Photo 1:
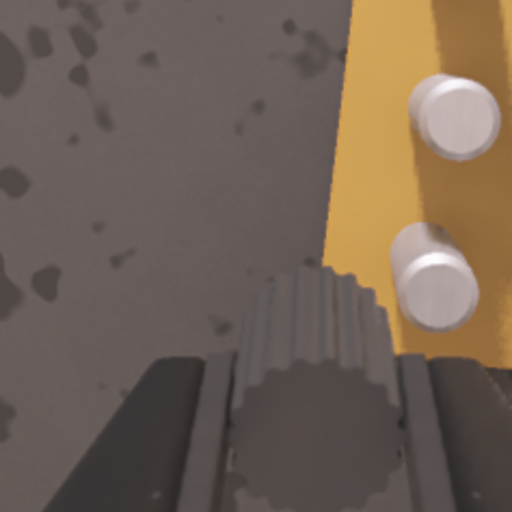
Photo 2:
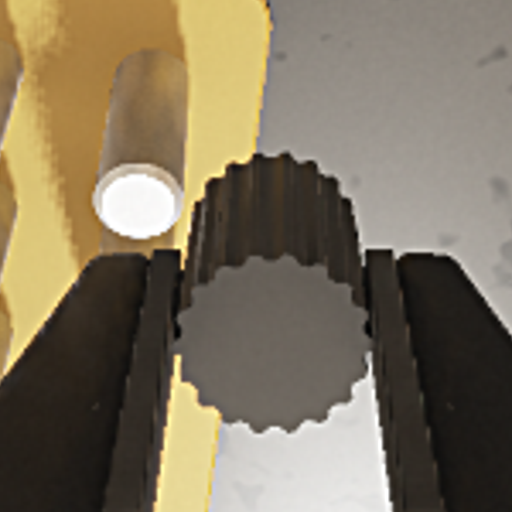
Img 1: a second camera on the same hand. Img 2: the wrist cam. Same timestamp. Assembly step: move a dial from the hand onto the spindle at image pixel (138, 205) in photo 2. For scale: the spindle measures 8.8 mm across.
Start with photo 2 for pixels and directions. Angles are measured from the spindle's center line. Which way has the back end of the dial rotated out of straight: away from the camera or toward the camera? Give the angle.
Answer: Toward the camera, 11°
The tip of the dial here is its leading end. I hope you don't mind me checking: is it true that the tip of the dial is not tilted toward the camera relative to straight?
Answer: Yes
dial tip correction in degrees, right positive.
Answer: -2
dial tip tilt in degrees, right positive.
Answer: 2
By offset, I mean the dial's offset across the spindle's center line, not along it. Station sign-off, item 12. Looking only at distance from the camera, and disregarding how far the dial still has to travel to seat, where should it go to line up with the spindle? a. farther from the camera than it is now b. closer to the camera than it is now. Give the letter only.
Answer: a
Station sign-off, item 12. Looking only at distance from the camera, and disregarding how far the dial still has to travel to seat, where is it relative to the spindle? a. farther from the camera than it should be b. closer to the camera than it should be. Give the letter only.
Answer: b
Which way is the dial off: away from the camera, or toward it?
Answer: toward
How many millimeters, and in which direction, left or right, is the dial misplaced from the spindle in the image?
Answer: 12.9 mm, right
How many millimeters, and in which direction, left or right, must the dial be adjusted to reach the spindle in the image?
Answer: 12.9 mm, left
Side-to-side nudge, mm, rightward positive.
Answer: -12.9 mm
